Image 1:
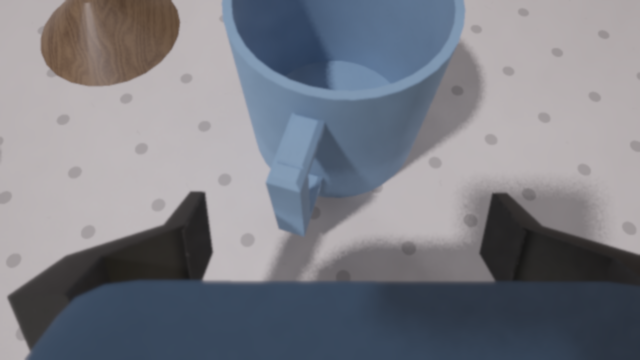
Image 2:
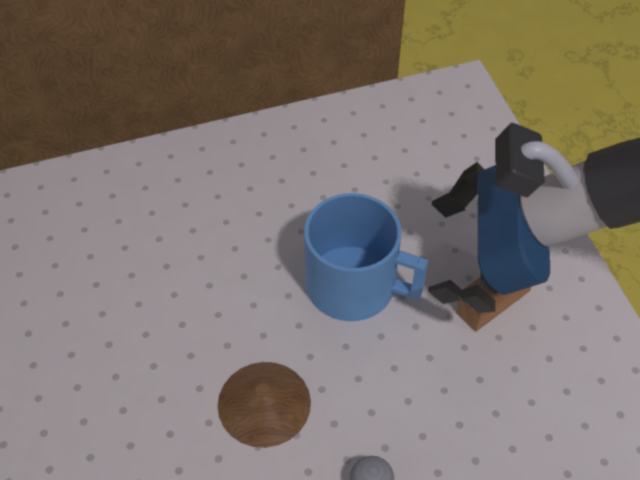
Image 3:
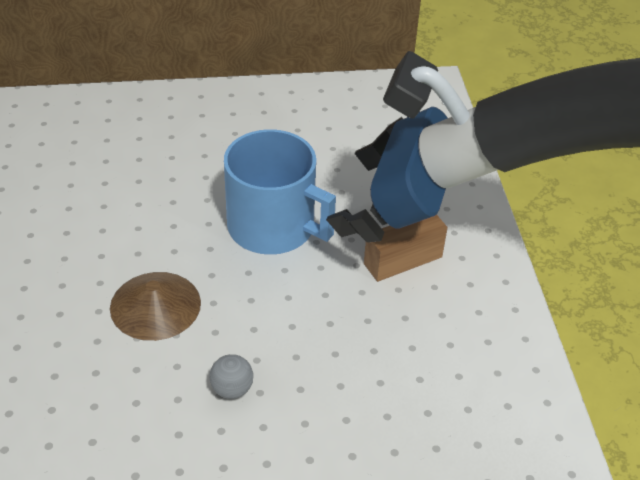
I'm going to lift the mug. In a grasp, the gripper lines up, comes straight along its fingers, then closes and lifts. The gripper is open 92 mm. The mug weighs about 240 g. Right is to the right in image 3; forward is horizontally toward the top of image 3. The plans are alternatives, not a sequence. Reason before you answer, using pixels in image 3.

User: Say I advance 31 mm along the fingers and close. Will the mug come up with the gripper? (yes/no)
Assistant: Open fingertips: [309, 234] and [337, 172]
Their height above the table: 44 mm
Way in: clear.
The fingers overlap it by 29 mm from their tips.
Width at the pads: 12 mm
Once gripped, the pads press on it head-on.
Weight: about 240 g
Center of mass: [275, 199]
The pads can hold that.
Answer: yes

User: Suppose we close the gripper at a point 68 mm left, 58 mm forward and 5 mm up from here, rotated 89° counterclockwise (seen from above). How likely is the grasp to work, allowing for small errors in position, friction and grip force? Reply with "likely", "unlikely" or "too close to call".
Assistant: Open fingertips: [235, 137] and [323, 158]
Their height above the table: 69 mm
Way in: clear.
The fingers overlap it by 16 mm from their tips.
They meet a corner or a slope.
That's too steep for friction to hold.
Answer: unlikely

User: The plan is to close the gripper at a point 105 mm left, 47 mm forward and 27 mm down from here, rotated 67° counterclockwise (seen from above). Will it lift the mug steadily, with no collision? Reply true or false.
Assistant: Open fingertips: [208, 158] and [276, 199]
Their height above the table: 37 mm
Way in: a finger hits the mug at [304, 140].
Answer: false

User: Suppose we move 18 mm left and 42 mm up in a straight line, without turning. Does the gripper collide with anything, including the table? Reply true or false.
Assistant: Path of the gripper's tip: [348, 192] to [331, 158]
Height above the table: 64 mm to 107 mm
Nothing is in the way.
Answer: false

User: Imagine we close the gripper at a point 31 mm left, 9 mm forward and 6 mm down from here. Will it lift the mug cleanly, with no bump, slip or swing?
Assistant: Open fingertips: [301, 222] and [329, 160]
Their height above the table: 58 mm
Way in: clear.
The fingers overlap it by 27 mm from their tips.
Width at the pads: 43 mm
Once gripped, the pads press on it head-on.
Weight: about 240 g
Center of mass: [275, 199]
The pads can hold that.
Answer: Yes.

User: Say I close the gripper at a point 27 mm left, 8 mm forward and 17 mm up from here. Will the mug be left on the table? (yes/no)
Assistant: Open fingertips: [306, 205] and [334, 143]
Their height above the table: 81 mm
Way in: clear.
The fingers overlap it by 3 mm from their tips.
They meet a corner or a slope.
That's too steep for friction to hold.
Answer: yes

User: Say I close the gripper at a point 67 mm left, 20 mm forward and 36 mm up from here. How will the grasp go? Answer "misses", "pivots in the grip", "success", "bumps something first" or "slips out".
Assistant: Open fingertips: [262, 179] and [293, 118]
Their height above the table: 101 mm
Way in: clear.
Between the pads: nothing. They close 8 mm to the side of it.
Answer: misses

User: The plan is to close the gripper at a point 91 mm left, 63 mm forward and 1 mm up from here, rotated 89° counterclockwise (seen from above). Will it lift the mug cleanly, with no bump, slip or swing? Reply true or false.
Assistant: Open fingertips: [212, 136] and [299, 156]
Their height above the table: 66 mm
Way in: a finger hits the mug at [301, 138].
Answer: false
